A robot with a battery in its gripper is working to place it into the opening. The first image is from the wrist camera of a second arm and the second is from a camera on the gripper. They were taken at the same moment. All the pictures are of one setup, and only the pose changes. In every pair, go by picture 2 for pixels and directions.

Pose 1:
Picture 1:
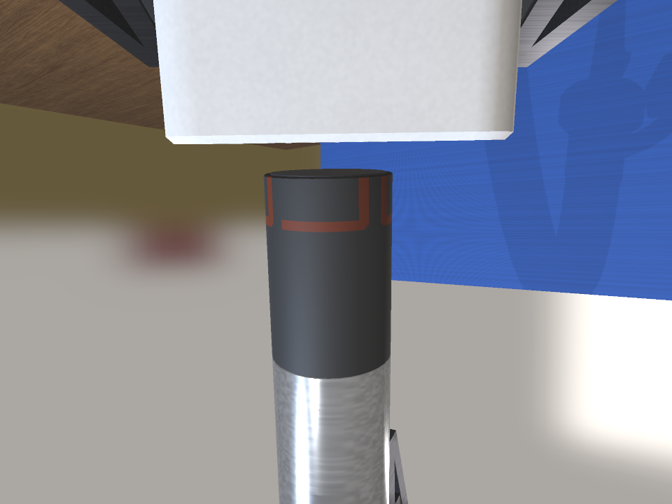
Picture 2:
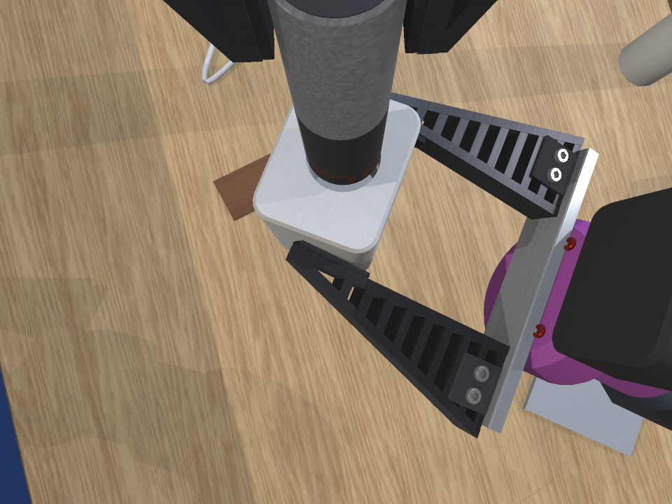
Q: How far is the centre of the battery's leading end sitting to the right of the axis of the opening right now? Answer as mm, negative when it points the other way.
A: 0.0
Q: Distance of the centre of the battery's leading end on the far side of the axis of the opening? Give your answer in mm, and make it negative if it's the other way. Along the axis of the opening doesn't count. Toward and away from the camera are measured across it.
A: 0.1
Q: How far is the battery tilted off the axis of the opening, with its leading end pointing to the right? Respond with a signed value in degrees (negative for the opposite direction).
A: 0
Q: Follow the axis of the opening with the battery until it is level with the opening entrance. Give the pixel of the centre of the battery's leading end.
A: [343, 155]
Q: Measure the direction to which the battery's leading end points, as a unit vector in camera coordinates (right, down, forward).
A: [0.03, 0.16, 0.99]

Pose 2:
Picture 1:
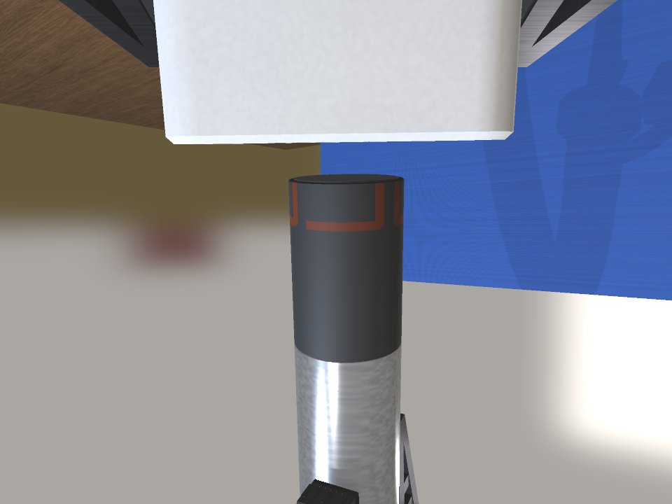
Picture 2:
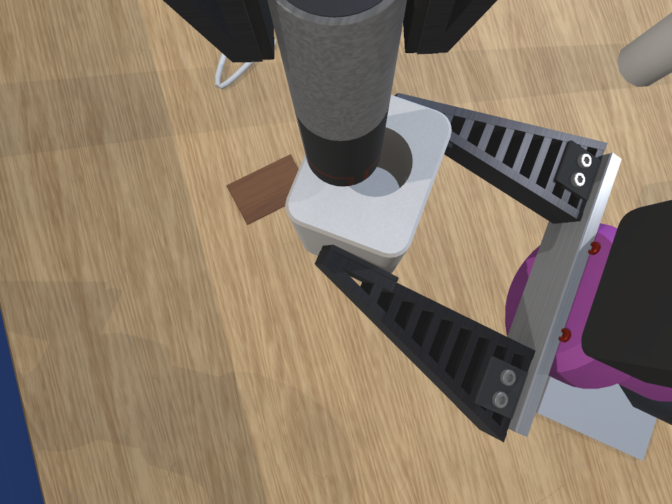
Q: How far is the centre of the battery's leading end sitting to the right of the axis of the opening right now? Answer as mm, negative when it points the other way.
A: -9.2
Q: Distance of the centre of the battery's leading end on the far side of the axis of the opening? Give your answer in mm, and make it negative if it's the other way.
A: 0.2
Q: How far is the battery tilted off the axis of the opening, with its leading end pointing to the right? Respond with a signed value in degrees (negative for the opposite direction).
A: 0
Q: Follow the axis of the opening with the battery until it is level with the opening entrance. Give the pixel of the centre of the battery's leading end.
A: [343, 158]
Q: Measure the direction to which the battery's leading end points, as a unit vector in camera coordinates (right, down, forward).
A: [0.03, 0.17, 0.98]
